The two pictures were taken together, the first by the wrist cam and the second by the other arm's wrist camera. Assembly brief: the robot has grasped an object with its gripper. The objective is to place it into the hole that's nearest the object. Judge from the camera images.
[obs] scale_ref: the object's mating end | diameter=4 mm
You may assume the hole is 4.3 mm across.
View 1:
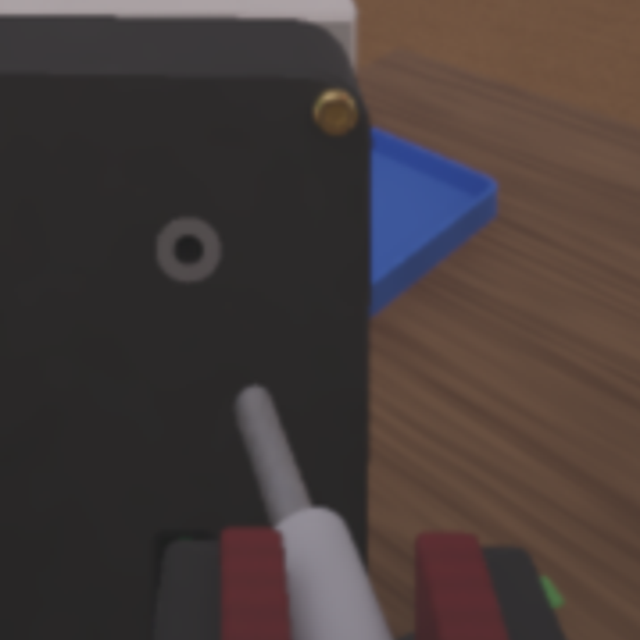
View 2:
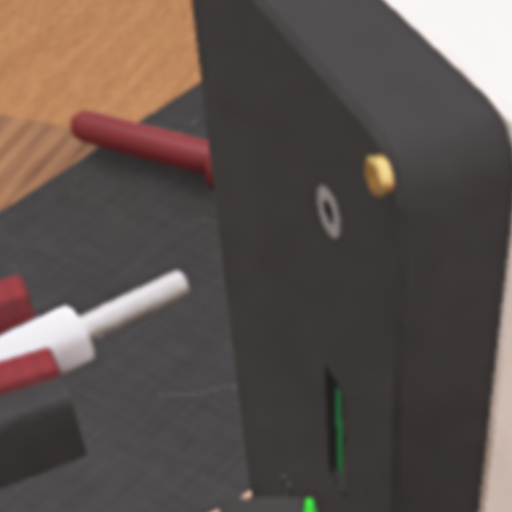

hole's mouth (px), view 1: [188, 249]
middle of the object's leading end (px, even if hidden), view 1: [251, 400]
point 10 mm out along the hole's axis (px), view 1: [185, 298]
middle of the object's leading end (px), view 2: [184, 281]
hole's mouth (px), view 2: [328, 211]
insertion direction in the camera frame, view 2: [0.88, -0.31, 0.35]
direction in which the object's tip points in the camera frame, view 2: [0.75, -0.45, 0.48]
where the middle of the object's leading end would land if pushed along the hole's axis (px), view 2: [348, 233]
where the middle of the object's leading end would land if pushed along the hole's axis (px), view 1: [243, 245]
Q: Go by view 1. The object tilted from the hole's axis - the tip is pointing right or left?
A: left
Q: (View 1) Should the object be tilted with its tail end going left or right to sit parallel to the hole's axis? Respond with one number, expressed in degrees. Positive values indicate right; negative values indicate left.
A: -13.7
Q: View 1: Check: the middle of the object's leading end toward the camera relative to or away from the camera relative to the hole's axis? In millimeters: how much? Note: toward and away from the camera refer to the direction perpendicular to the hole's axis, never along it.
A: toward, 0.7 mm
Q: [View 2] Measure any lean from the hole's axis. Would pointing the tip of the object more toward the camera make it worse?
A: No
